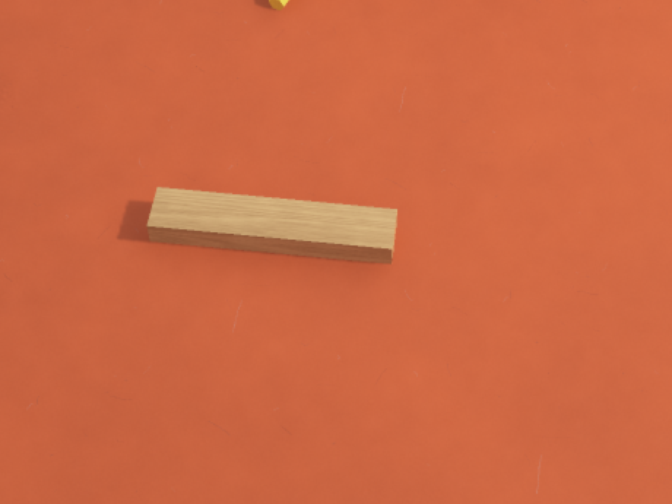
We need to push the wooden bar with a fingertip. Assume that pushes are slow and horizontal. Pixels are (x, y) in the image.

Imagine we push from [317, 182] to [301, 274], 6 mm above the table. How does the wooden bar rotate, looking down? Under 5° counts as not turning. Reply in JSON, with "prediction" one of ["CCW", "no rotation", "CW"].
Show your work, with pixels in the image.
In the image, it goes mostly down.
The center of mass is at [273, 225].
The push's line passes right of the center of mass.
Pushing down, right of the center of mass, turns it clockwise.
Answer: {"prediction": "CW"}
